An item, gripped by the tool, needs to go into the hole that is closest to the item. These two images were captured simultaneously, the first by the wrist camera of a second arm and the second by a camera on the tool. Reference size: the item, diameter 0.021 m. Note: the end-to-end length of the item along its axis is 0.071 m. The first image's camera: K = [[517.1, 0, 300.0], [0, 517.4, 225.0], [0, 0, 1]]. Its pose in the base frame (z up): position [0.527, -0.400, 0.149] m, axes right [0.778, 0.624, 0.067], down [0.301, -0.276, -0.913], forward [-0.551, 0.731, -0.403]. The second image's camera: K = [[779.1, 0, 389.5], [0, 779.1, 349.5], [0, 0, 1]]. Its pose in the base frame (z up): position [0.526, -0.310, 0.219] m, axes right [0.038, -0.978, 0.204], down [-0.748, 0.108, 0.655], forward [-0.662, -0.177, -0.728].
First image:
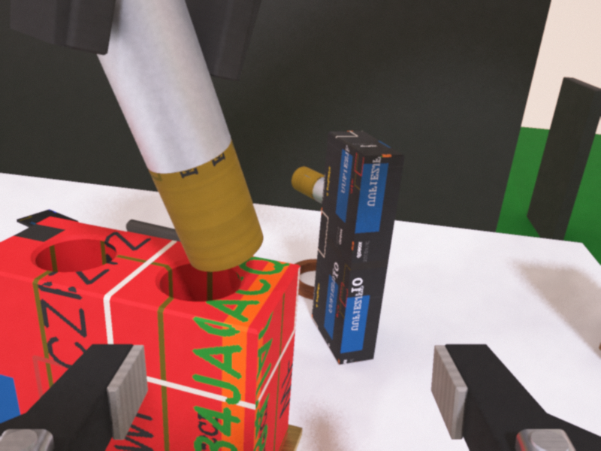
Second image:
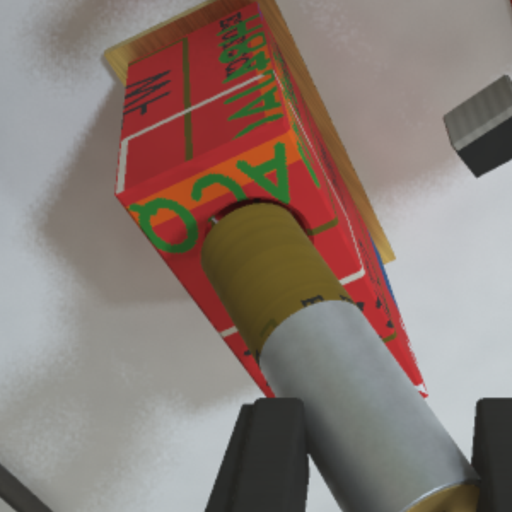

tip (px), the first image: (226, 247)
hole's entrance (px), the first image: (200, 277)
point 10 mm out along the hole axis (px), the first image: (200, 246)
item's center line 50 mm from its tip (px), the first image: (156, 67)
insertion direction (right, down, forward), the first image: [-0.07, 0.91, 0.40]
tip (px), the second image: (249, 245)
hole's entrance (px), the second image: (256, 246)
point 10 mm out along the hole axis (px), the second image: (260, 273)
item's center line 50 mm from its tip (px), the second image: (367, 428)
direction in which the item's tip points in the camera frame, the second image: [-0.49, -0.68, 0.54]
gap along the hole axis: 12.2 mm
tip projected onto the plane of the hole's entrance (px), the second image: (245, 213)
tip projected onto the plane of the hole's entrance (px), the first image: (226, 286)
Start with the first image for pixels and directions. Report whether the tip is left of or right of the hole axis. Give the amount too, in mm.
right, 7.1 mm
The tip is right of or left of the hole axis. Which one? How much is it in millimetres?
right, 7.1 mm
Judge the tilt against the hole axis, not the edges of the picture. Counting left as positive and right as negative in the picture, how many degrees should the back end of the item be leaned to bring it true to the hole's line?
-19°
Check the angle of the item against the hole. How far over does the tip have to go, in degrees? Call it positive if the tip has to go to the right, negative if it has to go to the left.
-19°
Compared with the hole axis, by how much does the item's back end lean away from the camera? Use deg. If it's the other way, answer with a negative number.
-7
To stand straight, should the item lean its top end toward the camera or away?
away
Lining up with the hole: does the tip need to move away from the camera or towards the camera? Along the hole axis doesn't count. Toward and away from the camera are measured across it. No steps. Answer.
away
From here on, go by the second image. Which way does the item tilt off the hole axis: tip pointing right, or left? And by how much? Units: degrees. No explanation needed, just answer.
left, 18 degrees
